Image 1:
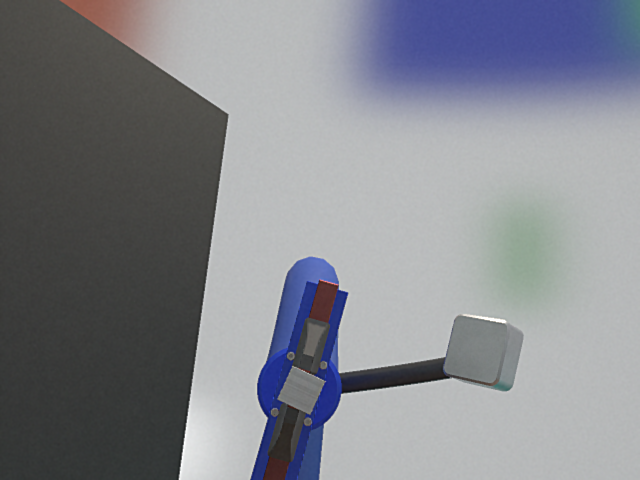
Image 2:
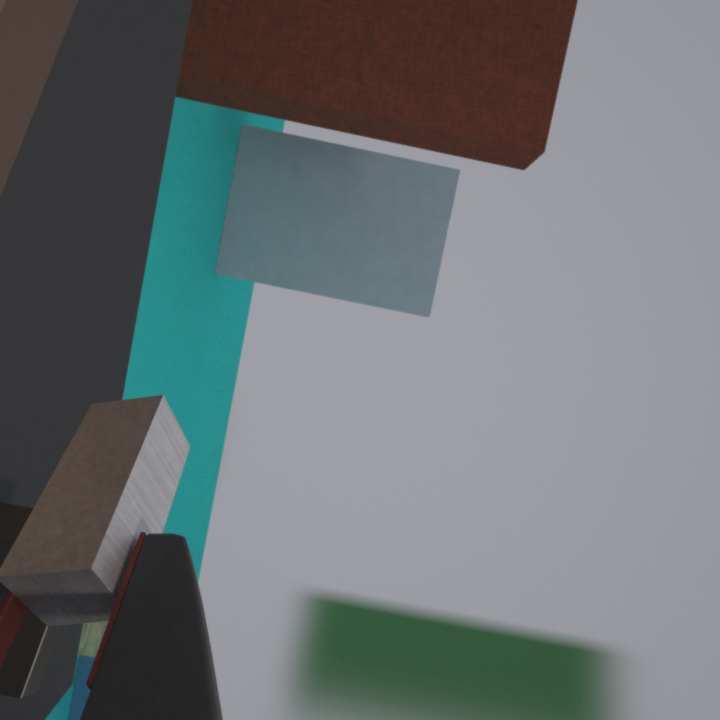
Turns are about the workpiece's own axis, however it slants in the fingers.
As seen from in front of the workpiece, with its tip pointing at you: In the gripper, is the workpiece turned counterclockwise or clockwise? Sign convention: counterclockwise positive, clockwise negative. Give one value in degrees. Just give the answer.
-9
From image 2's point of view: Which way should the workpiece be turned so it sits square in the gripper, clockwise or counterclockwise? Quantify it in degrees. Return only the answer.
9 degrees clockwise
